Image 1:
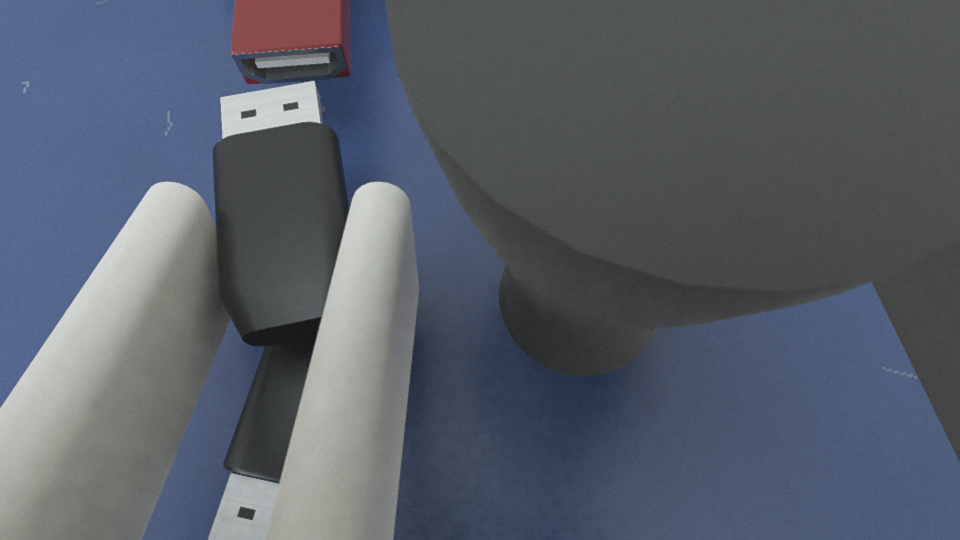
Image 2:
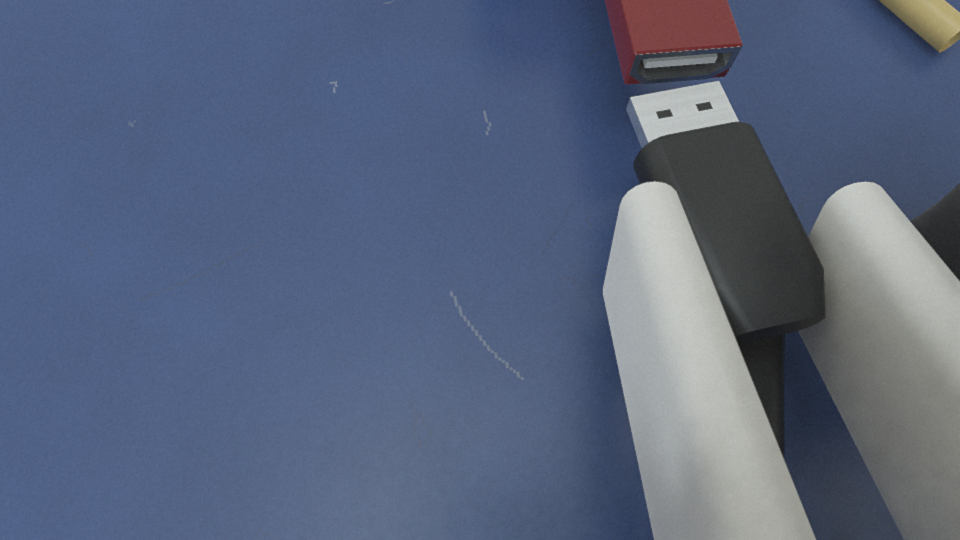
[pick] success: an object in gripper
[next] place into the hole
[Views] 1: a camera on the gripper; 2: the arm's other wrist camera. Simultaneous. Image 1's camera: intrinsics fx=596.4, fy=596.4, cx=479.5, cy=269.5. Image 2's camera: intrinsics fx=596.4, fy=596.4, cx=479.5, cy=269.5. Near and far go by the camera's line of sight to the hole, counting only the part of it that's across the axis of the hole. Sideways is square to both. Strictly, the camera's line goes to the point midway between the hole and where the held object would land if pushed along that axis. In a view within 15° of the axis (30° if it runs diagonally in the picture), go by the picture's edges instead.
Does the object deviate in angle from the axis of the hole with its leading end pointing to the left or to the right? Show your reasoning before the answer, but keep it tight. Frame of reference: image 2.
Leading end at (670, 97)
30 mm back along its center line: (747, 272)
If it were straight, that would be at (719, 278)
The difference has a component of 28.9 px to the right
At about 8.1 px/mm, that's 28.9 / 8.1 = 3.6 mm
Its tail end leans asin(3.6 / 30) = 7° that way, so its leading end points to the left
Final answer: Left

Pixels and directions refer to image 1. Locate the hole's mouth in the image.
(292, 66)

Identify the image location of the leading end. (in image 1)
(272, 97)

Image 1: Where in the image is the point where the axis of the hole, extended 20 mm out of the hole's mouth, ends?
(288, 175)

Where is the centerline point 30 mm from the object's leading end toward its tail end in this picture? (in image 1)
(290, 272)

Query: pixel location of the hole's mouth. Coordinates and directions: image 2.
(682, 66)

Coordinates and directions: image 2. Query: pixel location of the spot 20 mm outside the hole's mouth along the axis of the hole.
(713, 175)

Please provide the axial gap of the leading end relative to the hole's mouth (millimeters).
5.4 mm

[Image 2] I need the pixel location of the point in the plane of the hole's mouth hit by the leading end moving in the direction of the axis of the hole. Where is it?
(662, 69)

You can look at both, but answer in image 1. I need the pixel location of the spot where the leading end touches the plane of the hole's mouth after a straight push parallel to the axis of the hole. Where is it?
(273, 69)
